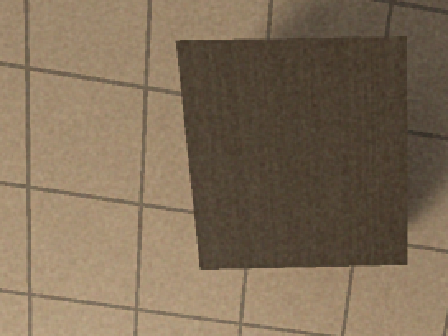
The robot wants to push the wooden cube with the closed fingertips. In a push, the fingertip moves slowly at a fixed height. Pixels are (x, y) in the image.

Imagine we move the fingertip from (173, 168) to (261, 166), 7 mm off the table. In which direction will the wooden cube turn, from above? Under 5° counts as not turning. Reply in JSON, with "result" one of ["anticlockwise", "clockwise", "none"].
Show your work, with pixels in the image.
In the image, it goes mostly right.
The center of mass is at (308, 163). Projected to the push's height, it's at (313, 166).
The push's line passes through the center of mass.
Pushing right, through the center of mass, slides it with almost no turn.
Answer: {"result": "none"}
